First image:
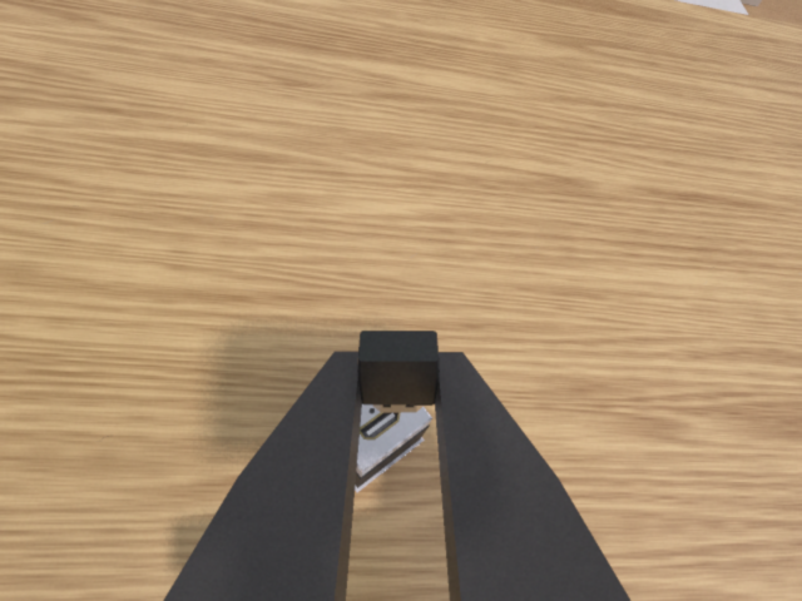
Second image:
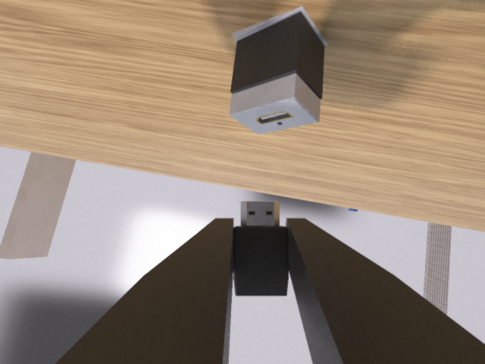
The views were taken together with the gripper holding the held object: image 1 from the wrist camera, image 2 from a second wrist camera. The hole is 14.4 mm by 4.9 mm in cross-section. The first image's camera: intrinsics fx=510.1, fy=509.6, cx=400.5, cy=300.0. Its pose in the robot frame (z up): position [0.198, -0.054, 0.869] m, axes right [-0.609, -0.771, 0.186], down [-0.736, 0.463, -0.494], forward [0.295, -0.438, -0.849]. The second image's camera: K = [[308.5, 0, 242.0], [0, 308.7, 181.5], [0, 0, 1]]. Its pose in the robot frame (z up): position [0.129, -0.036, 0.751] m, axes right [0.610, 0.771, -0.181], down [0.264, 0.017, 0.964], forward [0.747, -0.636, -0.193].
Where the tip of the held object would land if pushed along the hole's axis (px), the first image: (387, 432)
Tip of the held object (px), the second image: (260, 201)
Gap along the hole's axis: 35.2 mm
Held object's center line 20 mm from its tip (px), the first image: (398, 371)
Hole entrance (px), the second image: (272, 117)
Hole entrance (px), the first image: (381, 423)
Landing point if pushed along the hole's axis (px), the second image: (268, 113)

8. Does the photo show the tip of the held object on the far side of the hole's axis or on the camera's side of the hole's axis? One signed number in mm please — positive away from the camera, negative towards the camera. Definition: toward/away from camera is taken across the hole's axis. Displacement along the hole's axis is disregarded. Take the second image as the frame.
-3.2

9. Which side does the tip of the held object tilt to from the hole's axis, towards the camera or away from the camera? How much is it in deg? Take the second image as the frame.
9° towards

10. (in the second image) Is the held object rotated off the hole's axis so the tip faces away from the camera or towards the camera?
Towards

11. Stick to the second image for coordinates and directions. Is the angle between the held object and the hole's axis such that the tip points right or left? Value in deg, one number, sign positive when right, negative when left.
-6

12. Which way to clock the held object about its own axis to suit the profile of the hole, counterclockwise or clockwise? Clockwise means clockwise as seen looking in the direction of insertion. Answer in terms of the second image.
Counterclockwise

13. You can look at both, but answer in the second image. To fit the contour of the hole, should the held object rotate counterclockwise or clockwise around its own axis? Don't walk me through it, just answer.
Counterclockwise
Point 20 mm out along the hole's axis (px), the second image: (268, 164)
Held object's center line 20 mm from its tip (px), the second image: (260, 257)
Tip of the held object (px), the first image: (398, 405)
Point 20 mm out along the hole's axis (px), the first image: (386, 408)

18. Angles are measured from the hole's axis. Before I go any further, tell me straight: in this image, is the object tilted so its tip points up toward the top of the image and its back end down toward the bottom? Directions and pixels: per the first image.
No

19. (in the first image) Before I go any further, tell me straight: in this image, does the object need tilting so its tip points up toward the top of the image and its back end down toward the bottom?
Yes
